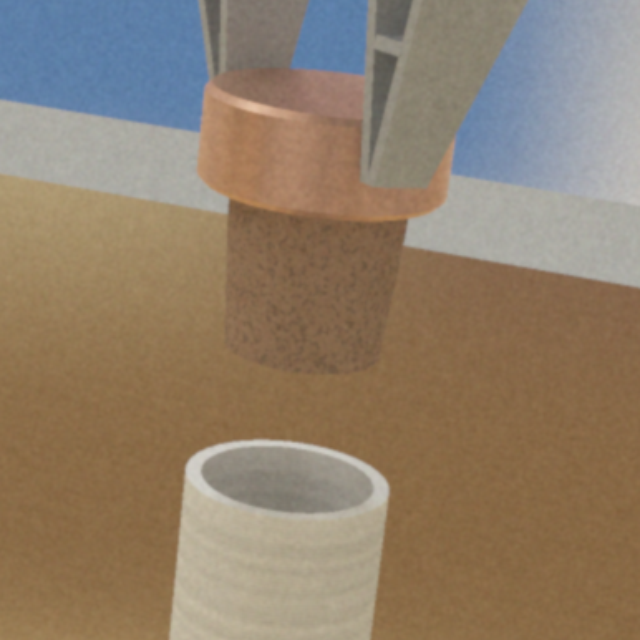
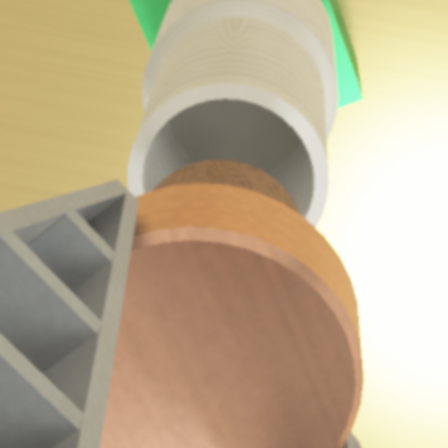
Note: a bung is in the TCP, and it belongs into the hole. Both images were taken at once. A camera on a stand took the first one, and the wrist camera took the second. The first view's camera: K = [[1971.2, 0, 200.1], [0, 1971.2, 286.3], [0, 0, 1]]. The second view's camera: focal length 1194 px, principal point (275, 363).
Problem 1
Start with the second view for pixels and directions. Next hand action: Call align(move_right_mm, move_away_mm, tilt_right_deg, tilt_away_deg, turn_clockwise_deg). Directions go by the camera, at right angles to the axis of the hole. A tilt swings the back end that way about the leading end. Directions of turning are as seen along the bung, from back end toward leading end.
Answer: align(-0.1, -0.1, 0, 0, 0)
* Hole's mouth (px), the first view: (287, 478)
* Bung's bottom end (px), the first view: (301, 348)
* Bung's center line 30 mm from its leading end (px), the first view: (325, 149)
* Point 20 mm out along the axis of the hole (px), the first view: (301, 352)
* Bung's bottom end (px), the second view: (221, 239)
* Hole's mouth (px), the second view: (228, 182)
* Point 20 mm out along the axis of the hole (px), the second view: (221, 236)
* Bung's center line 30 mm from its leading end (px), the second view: (204, 347)
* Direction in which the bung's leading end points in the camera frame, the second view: [0.02, -0.50, 0.87]
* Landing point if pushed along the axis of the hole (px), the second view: (228, 183)
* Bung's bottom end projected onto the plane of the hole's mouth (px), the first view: (287, 478)

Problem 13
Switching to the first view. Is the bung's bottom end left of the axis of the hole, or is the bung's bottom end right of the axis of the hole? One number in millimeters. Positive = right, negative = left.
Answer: 0.0
